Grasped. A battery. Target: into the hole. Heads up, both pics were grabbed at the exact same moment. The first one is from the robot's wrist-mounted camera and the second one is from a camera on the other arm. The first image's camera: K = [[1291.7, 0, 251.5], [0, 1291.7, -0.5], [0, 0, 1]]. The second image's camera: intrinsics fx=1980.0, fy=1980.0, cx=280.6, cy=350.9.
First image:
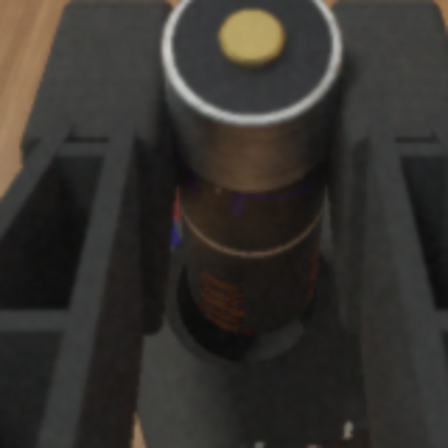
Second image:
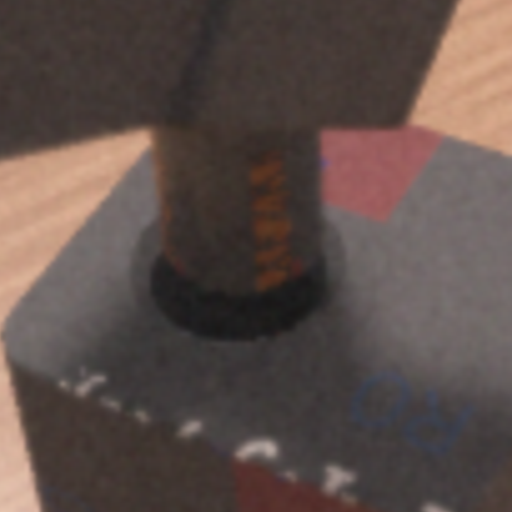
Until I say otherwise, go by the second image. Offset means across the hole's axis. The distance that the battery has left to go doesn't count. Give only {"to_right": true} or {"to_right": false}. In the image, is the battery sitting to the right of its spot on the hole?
{"to_right": true}
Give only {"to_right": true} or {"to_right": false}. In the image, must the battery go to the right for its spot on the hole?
{"to_right": false}
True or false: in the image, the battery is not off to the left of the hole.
True
